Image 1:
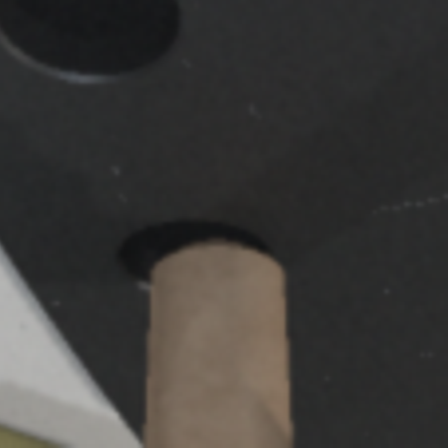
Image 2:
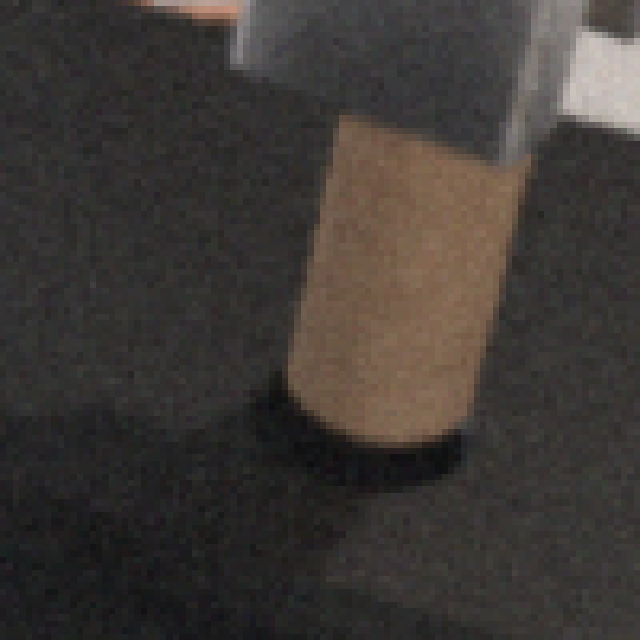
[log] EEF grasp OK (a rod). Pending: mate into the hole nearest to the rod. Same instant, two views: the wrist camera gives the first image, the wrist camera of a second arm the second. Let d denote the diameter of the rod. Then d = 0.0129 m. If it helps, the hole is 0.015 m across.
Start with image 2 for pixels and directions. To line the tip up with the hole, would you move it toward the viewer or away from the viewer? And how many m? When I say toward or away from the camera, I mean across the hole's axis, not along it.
0.002 m toward

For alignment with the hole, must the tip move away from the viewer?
no
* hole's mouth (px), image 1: [194, 261]
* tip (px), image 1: [217, 262]
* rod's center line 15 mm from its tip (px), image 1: [217, 390]
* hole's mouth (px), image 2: [358, 425]
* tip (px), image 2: [373, 409]
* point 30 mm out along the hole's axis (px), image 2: [441, 58]
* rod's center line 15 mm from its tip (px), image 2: [414, 231]
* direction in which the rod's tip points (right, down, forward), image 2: [-0.05, 0.76, 0.64]
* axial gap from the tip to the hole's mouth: 0.000 m
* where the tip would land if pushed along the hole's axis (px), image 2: [373, 411]
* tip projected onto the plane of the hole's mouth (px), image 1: [217, 261]
